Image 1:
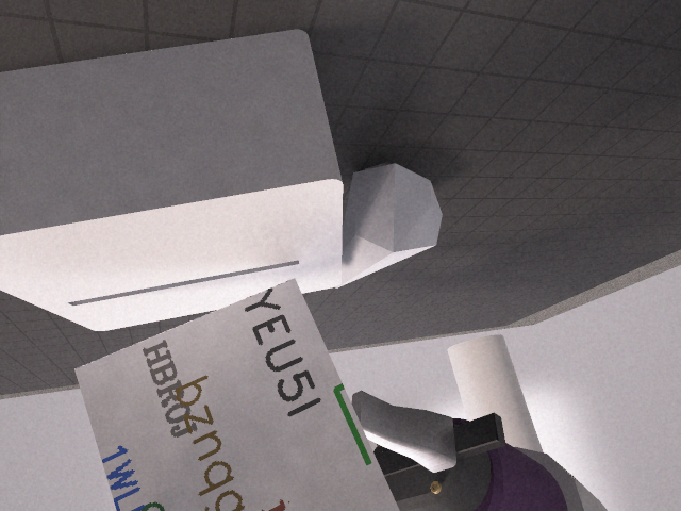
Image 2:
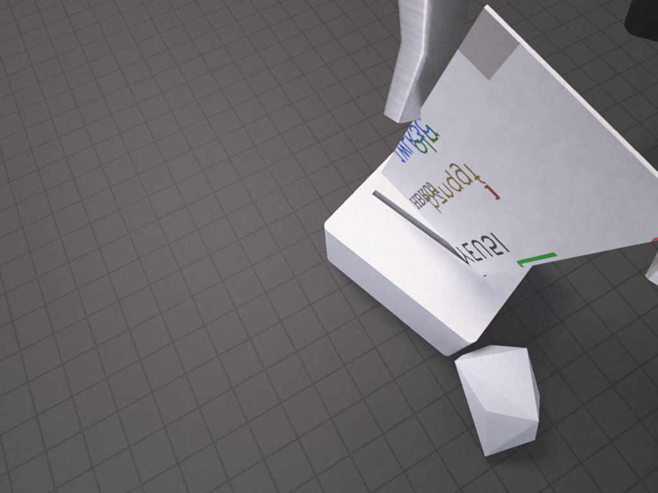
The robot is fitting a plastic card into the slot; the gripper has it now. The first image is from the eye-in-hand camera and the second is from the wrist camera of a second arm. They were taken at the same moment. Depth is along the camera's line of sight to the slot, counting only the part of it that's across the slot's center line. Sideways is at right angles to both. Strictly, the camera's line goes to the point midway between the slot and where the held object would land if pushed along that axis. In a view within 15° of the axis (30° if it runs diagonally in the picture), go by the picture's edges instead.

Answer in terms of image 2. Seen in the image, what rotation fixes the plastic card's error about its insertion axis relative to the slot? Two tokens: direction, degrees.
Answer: anticlockwise 5

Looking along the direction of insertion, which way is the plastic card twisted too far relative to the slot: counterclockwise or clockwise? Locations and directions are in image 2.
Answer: clockwise

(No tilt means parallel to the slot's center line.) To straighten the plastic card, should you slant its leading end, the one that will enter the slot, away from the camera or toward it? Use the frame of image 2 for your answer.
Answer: toward

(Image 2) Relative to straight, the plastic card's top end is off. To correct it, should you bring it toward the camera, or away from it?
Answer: away

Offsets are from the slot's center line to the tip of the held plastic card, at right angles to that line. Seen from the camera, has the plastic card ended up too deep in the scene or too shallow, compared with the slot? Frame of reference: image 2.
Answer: Too shallow

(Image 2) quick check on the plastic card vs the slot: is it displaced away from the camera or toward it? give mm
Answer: toward the camera, 1.1 mm

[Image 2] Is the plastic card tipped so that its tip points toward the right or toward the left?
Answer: Its tip points toward the left.
